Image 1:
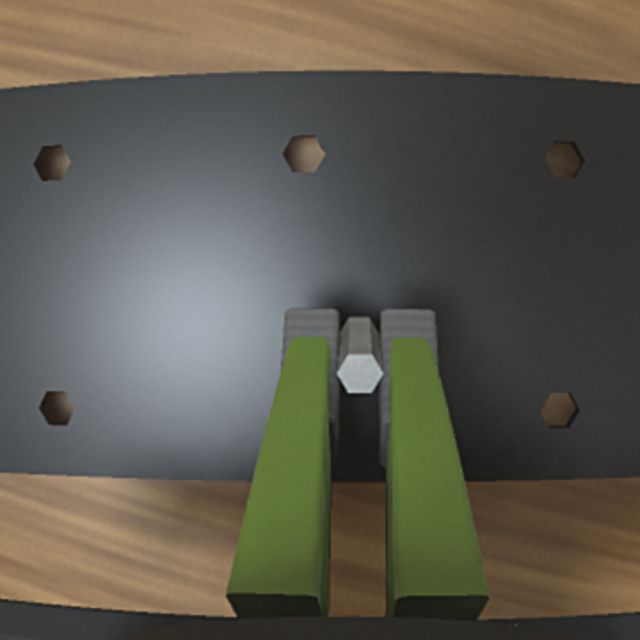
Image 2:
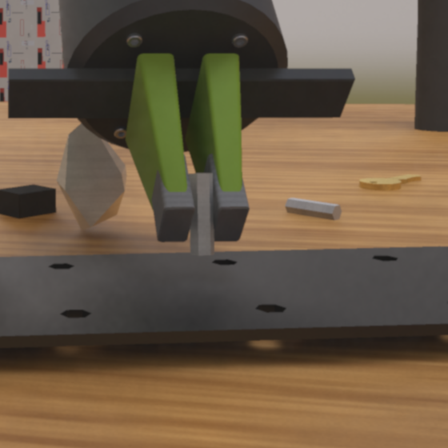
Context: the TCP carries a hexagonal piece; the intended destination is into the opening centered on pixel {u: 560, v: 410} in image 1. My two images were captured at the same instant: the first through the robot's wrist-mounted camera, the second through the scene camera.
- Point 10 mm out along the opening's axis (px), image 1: (573, 421)

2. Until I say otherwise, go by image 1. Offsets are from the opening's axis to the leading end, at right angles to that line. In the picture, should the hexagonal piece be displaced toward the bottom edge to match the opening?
Yes

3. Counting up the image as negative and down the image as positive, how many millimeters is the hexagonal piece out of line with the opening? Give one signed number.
-16.3 mm
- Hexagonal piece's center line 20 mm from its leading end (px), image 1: (359, 365)

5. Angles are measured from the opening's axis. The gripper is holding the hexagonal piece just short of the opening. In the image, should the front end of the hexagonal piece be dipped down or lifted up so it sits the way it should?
down

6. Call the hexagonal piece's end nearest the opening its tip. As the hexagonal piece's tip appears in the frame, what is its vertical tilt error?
Tip tilted up
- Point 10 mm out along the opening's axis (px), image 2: (61, 235)
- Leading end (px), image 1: (359, 333)
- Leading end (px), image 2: (202, 254)
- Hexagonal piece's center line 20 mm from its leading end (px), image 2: (201, 187)
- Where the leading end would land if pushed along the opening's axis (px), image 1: (358, 330)
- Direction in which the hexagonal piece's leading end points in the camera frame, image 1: [0.01, -0.29, 0.96]
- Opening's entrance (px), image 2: (61, 266)
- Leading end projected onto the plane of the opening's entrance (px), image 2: (202, 276)

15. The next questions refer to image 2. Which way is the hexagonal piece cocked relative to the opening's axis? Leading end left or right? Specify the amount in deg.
Right, 1°

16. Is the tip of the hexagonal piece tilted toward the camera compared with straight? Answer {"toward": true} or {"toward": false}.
{"toward": true}

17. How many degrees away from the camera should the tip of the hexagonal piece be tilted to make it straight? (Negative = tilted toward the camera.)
10°
